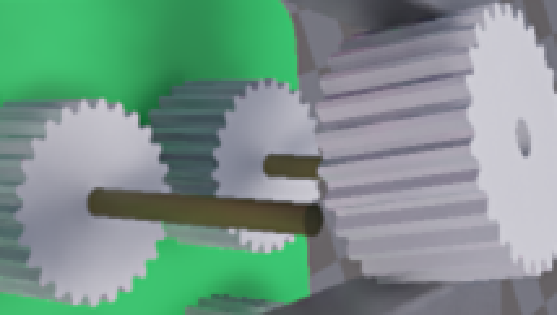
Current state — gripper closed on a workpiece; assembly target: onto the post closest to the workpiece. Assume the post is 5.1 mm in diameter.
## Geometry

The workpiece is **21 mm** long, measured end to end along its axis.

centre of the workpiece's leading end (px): x=381, y=158
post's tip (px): x=313, y=219
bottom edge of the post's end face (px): x=312, y=237
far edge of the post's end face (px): x=323, y=220
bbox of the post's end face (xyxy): [302, 202, 323, 237]
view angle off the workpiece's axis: 63 degrees
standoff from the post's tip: 11.7 mm
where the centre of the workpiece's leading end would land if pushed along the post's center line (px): x=315, y=156
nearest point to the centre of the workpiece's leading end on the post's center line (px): x=379, y=225
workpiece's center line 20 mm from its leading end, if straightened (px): x=510, y=163
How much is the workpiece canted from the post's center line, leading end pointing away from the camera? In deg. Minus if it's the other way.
-6
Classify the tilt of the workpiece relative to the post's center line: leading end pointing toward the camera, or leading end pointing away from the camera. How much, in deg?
toward, 6 degrees
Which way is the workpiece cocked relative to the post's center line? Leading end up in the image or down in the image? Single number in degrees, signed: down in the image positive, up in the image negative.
10
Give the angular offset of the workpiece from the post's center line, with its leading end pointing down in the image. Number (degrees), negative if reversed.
10
